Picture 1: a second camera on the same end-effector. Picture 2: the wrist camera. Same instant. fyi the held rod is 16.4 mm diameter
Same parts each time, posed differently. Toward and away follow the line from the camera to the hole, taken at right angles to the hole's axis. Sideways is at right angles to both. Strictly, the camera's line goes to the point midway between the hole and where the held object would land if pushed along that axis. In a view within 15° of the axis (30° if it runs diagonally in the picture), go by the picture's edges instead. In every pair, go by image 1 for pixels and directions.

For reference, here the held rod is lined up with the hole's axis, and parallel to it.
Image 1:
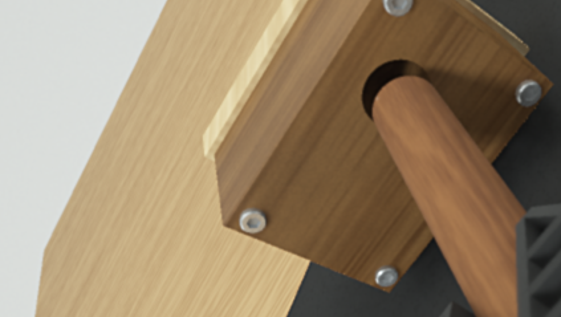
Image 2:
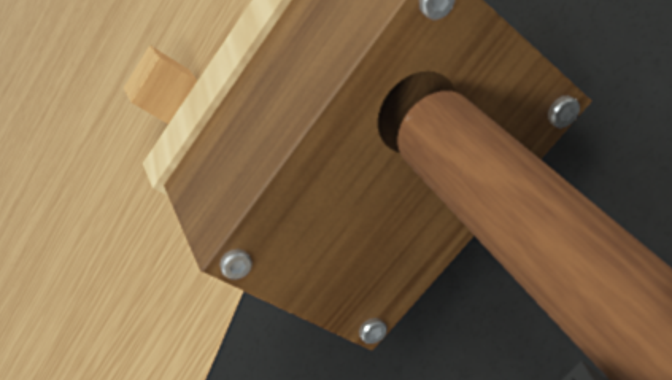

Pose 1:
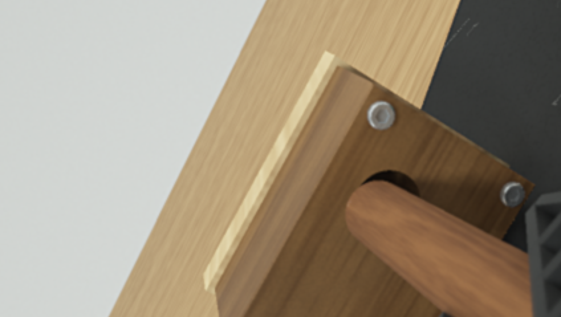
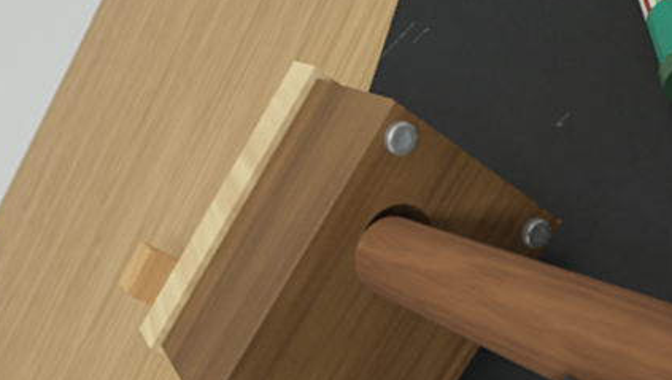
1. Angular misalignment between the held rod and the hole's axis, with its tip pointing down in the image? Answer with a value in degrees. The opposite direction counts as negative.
4.9

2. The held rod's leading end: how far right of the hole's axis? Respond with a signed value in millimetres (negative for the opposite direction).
-4.0

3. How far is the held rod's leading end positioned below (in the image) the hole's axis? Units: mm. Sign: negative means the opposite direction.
1.0

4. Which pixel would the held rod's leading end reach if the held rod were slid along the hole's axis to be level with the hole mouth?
(372, 209)

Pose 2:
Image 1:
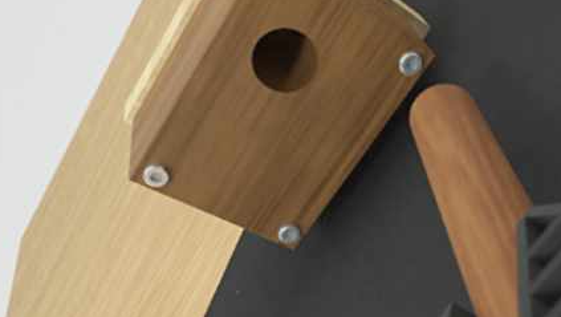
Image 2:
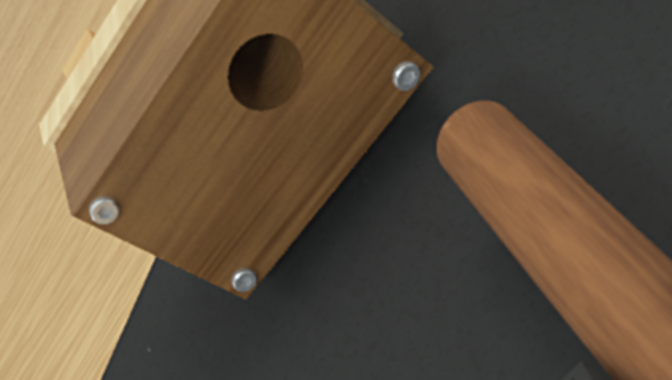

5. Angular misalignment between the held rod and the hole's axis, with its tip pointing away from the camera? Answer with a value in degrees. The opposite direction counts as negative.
5.3

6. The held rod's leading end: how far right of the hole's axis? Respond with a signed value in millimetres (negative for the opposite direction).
28.8

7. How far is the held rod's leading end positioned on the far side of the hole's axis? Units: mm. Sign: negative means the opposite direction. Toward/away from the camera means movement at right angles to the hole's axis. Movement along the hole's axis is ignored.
15.1

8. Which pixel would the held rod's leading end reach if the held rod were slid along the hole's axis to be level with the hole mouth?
(401, 57)

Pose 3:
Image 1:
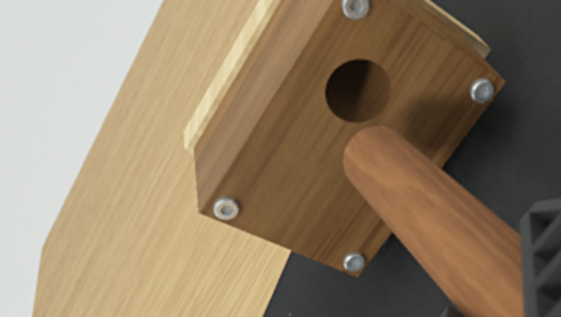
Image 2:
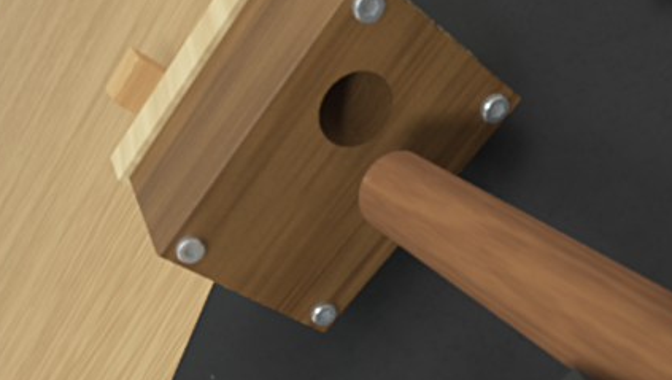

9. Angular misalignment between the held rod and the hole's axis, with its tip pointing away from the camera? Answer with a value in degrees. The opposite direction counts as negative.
5.7

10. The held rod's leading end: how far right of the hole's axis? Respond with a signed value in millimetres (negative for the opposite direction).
-4.1

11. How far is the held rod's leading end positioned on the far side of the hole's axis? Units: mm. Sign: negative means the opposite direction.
5.0

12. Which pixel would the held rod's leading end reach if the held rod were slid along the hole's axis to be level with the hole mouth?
(352, 114)
